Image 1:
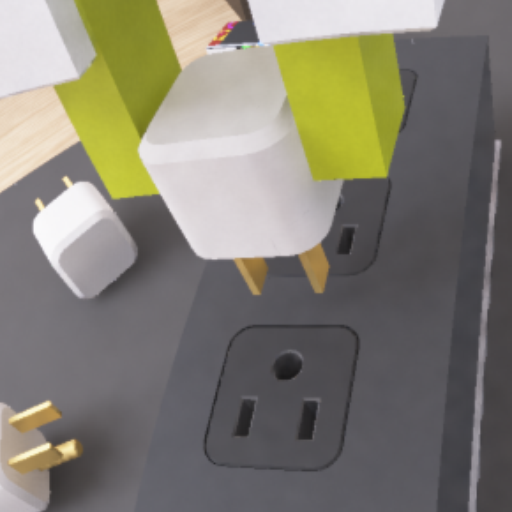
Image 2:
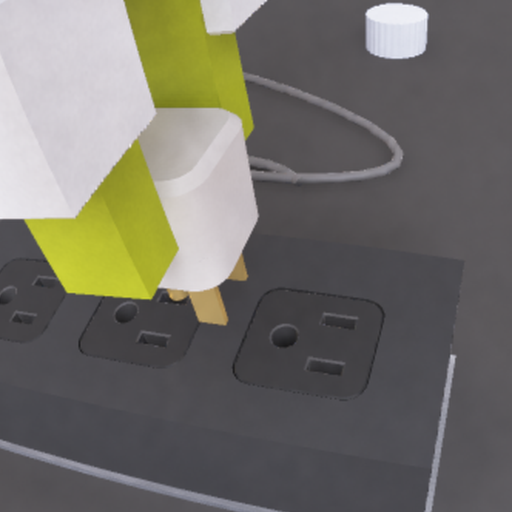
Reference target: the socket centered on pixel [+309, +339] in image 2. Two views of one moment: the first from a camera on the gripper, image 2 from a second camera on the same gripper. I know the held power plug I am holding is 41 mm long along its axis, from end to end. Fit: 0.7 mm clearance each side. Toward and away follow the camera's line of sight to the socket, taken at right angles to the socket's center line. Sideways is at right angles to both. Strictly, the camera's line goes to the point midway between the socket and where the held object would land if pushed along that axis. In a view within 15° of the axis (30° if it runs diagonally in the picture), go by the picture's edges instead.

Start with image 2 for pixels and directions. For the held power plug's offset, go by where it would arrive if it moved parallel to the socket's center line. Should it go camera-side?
Yes.
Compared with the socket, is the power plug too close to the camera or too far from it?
Too far
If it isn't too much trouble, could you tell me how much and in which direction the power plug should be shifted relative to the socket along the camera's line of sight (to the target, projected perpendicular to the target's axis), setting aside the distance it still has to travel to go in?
13.0 mm toward the camera
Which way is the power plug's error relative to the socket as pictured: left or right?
Left
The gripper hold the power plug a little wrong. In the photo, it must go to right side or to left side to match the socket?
Right side
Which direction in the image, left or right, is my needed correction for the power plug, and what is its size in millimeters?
Right, 20.4 mm
